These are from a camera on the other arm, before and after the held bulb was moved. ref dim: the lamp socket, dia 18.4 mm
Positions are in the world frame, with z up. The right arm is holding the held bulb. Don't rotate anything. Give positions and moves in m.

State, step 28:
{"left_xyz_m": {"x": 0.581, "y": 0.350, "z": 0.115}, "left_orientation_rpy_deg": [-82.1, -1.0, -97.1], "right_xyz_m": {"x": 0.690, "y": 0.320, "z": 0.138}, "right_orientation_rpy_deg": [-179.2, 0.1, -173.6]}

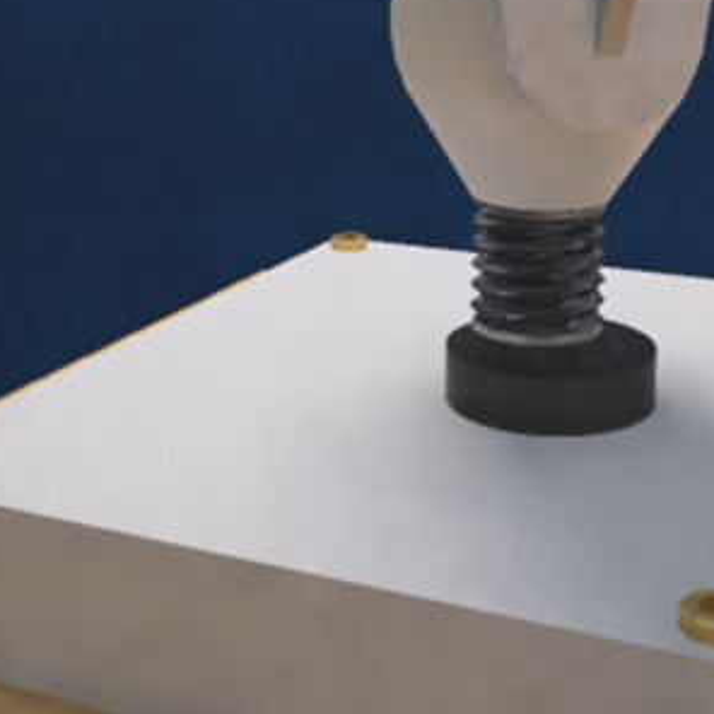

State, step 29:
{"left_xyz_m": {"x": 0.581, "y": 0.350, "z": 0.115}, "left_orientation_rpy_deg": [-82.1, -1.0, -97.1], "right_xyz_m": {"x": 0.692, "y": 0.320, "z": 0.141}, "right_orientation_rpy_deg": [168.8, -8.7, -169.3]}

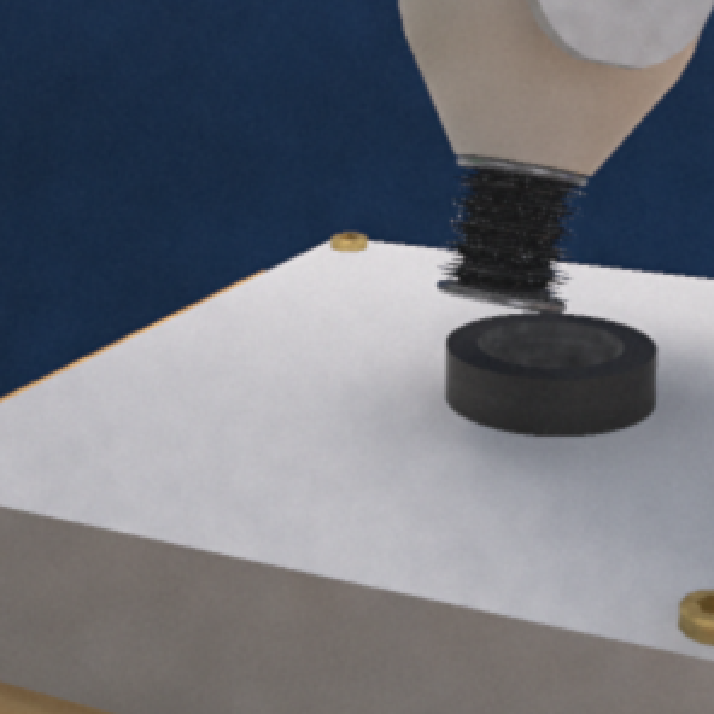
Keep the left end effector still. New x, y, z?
{"x": 0.581, "y": 0.350, "z": 0.115}

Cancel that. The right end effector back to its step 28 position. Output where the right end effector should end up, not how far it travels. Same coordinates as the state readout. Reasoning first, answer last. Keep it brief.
Now at {"x": 0.692, "y": 0.320, "z": 0.141}
Move by {"x": -0.002, "y": 0.000, "z": -0.003}
x: 0.692 - 0.002 = 0.690
y: 0.320 + 0.000 = 0.320
z: 0.141 - 0.003 = 0.138
Answer: {"x": 0.690, "y": 0.320, "z": 0.138}
